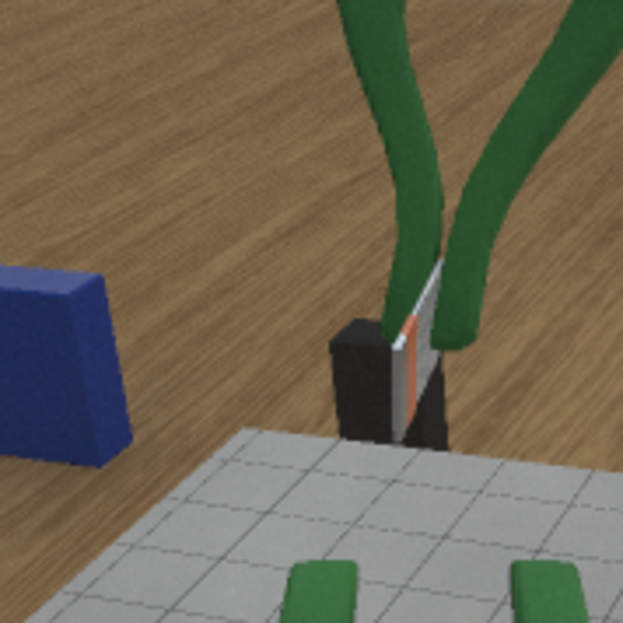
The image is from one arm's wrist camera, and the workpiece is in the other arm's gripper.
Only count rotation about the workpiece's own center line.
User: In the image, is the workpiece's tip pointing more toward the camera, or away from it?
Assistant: toward

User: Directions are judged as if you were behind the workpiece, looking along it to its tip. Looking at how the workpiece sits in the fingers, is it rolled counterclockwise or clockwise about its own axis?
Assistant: counterclockwise

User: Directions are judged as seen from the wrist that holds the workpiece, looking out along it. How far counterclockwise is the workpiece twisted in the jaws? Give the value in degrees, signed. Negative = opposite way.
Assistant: 6
